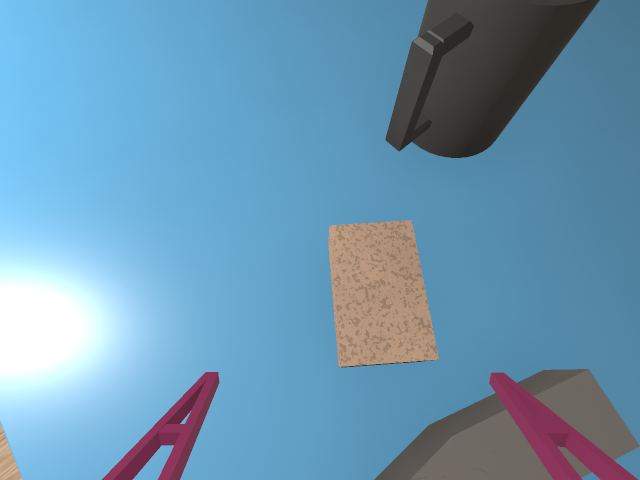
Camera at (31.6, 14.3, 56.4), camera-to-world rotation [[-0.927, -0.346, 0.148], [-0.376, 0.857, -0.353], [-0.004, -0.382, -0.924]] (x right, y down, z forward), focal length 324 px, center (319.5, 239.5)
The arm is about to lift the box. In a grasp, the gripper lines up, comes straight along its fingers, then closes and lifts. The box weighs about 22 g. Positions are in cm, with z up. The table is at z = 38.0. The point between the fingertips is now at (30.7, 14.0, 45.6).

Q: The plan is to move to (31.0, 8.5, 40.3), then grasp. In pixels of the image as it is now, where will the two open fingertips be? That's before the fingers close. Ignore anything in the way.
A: (294, 267) and (454, 267)

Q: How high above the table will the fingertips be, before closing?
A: 2.3 cm

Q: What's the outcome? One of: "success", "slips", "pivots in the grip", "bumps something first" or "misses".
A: success
